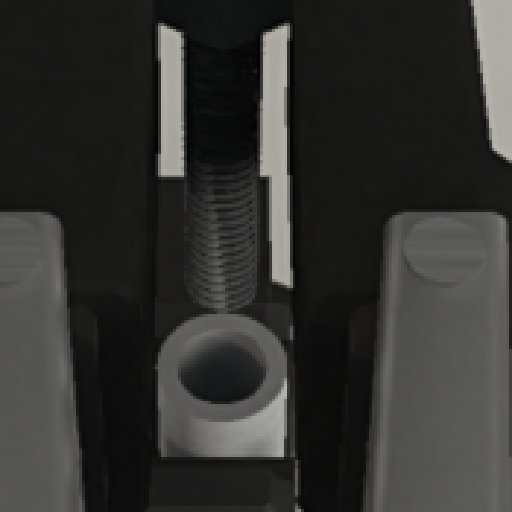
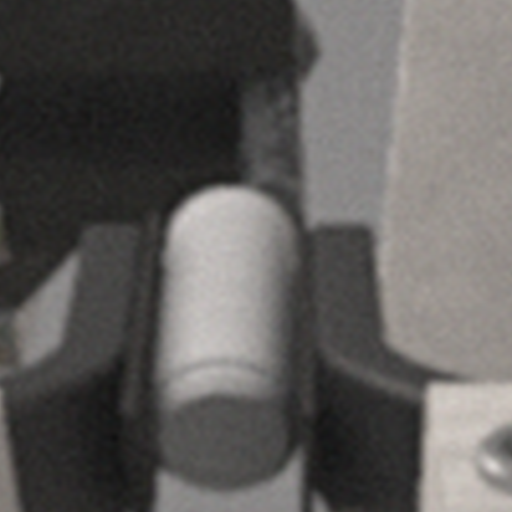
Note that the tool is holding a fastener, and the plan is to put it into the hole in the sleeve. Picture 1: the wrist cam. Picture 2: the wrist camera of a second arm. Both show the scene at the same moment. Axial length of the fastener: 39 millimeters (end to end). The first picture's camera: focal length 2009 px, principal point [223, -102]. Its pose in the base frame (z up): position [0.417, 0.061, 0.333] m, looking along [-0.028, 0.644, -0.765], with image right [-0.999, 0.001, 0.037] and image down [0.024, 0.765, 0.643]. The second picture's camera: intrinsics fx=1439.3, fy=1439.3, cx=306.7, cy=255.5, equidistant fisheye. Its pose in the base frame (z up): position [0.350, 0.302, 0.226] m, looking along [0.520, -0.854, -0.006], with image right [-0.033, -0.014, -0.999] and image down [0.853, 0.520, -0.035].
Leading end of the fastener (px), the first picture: [221, 284]
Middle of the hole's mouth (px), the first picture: [222, 366]
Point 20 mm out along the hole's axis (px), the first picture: [222, 212]
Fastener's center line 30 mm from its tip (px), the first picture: [223, 28]
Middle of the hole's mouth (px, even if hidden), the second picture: [232, 244]
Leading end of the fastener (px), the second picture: [272, 206]
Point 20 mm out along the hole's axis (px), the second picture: [237, 138]
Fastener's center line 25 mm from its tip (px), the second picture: [272, 88]
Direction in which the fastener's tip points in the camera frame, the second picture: [0.02, 0.52, -0.85]
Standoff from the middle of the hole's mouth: 7 mm
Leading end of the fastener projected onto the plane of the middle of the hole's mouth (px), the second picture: [272, 244]
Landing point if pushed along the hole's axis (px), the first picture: [221, 331]

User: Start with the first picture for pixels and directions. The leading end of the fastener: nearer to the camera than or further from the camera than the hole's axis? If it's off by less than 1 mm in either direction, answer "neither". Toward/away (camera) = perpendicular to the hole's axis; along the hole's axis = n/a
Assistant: Further
